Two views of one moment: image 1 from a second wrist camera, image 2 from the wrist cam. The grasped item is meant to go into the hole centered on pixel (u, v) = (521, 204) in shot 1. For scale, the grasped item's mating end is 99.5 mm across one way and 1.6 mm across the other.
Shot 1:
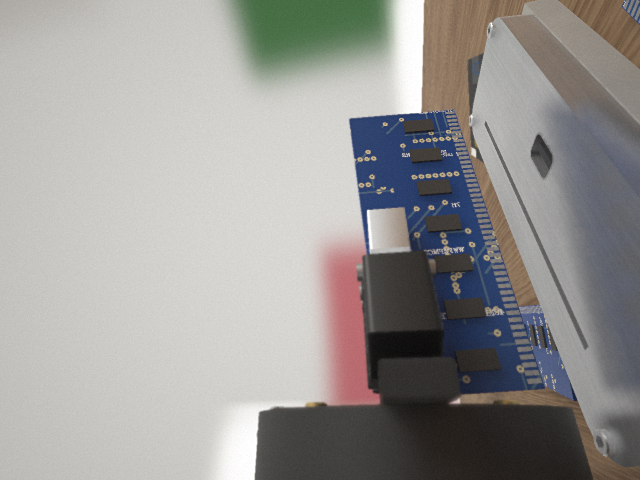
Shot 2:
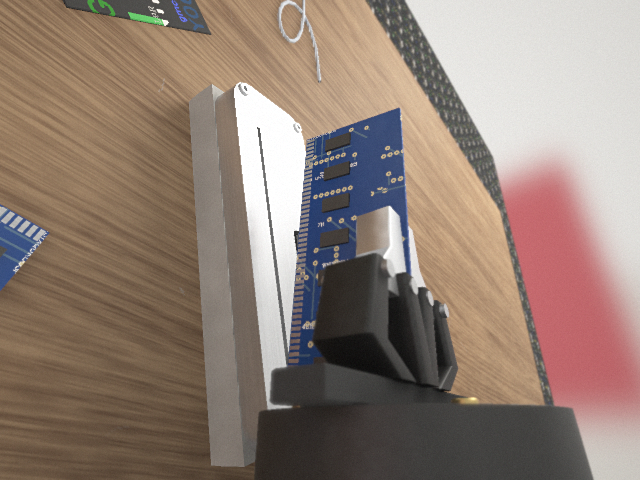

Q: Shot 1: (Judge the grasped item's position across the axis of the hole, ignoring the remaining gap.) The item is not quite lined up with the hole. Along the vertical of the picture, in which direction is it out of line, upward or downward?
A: Downward

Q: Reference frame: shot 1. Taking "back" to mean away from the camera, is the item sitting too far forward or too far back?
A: too far forward

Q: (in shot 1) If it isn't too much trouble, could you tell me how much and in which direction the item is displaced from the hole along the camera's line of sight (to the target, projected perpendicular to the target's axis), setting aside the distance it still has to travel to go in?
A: 4.8 mm toward the camera

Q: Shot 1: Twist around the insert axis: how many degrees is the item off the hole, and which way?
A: 13.8°, clockwise

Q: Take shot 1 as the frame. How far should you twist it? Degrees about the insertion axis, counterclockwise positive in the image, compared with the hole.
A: +13.8

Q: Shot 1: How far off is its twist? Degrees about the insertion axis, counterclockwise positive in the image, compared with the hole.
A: -13.8

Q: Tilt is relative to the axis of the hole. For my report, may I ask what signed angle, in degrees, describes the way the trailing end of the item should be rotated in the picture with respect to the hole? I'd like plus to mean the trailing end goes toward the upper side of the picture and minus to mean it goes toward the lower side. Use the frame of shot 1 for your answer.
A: +2.0°

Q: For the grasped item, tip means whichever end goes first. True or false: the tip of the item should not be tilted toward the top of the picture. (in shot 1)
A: True

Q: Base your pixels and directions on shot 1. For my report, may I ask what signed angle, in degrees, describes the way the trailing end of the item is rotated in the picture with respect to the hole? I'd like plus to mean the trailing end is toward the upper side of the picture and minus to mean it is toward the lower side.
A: -2.0°

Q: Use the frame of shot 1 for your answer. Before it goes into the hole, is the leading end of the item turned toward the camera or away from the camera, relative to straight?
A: away

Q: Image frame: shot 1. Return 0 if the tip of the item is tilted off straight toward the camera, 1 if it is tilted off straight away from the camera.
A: 1

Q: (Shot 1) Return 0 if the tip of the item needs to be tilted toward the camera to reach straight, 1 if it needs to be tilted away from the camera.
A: 0
